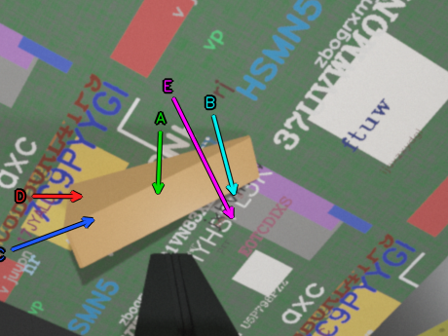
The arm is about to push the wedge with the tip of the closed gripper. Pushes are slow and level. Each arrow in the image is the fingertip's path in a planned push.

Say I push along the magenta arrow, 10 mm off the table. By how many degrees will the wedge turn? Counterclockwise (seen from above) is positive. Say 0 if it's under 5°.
-39
